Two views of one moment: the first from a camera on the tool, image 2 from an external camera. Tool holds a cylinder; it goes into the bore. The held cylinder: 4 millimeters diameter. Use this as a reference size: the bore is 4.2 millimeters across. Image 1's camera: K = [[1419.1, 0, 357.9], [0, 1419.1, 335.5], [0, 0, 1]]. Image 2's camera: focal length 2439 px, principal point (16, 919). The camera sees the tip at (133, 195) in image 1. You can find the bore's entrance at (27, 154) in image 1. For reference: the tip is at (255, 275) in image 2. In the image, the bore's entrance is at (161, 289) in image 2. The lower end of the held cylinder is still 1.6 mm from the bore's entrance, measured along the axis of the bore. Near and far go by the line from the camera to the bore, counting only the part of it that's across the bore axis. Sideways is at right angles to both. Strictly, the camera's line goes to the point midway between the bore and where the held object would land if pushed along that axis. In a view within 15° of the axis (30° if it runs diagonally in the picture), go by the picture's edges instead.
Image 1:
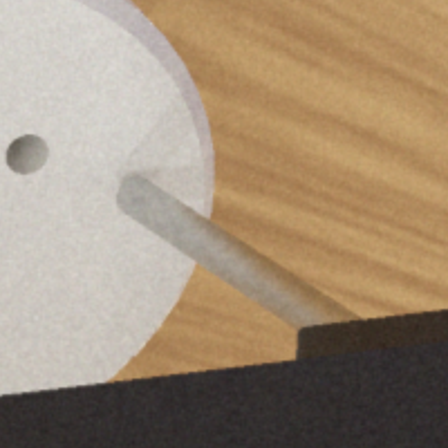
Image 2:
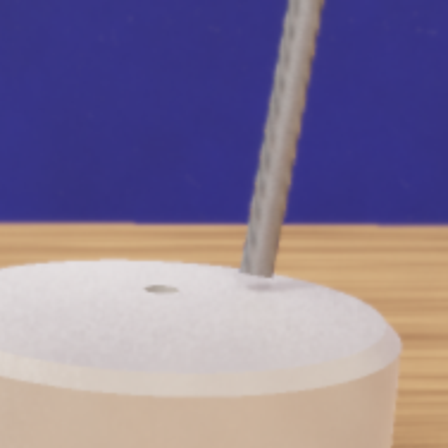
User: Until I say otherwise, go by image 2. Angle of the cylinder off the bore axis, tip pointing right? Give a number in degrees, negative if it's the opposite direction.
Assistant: -6.5

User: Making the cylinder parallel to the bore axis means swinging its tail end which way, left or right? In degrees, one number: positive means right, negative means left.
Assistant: -6.5

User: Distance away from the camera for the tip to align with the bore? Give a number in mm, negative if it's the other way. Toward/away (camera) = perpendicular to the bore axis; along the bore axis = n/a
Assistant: -2.7

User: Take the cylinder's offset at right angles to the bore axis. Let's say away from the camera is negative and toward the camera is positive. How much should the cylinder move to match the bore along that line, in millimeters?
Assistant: +2.7 mm

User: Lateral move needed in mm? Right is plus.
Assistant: -11.0 mm

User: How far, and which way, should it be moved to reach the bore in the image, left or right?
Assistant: 11.0 mm left

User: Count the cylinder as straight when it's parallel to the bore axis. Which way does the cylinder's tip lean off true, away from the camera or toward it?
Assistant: Toward

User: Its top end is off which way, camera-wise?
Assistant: Away from the camera.
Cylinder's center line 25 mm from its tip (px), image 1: (295, 302)
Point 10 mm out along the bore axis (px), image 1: (62, 207)
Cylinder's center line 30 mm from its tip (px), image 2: (304, 8)
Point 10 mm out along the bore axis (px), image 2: (166, 202)
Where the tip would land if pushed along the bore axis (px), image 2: (254, 289)
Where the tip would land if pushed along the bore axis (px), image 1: (127, 187)
